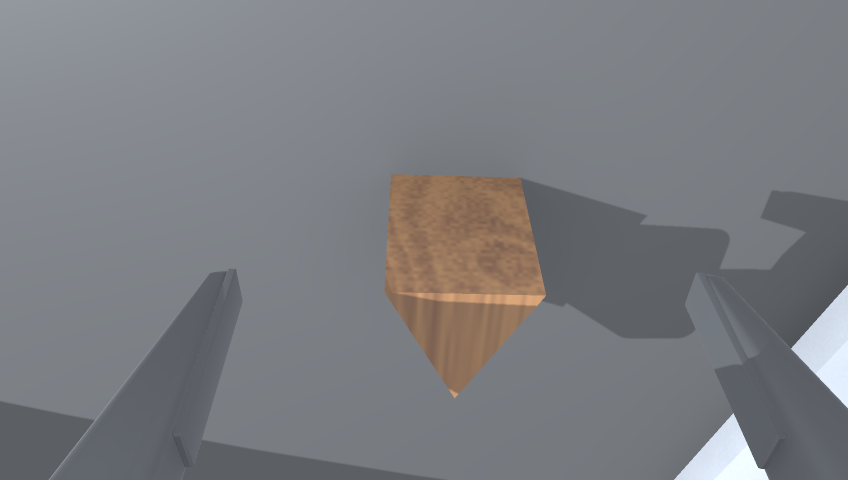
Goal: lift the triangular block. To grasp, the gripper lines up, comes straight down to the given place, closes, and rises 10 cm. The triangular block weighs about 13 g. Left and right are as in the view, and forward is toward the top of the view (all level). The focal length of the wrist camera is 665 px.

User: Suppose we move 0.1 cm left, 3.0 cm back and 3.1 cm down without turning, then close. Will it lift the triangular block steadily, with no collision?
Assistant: Yes

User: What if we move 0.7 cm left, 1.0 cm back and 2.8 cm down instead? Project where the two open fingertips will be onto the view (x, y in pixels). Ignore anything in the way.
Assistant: [243, 234] and [612, 237]

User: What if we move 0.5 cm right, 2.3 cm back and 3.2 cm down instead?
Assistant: [302, 264] and [644, 266]

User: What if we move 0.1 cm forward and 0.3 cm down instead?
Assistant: [242, 271] and [686, 274]
